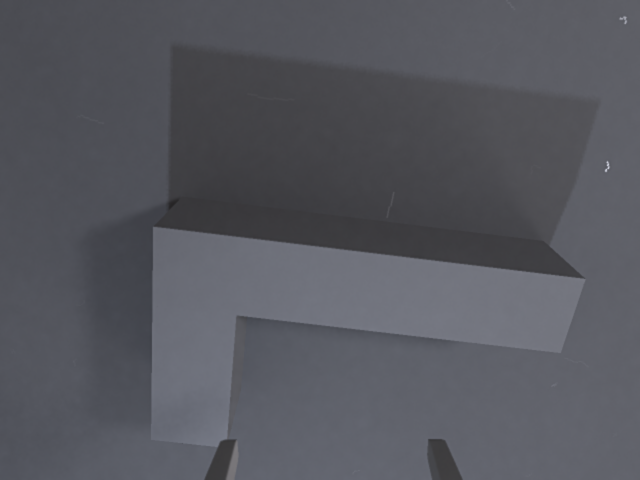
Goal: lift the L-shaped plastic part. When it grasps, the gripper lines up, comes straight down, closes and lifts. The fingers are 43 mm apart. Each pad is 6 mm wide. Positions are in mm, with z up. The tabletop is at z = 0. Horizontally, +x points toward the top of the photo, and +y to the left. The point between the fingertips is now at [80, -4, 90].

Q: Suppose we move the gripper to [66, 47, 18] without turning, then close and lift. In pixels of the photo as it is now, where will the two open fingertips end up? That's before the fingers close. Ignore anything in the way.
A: [134, 333] and [251, 332]

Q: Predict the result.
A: It's held firmly, and lifts cleanly.
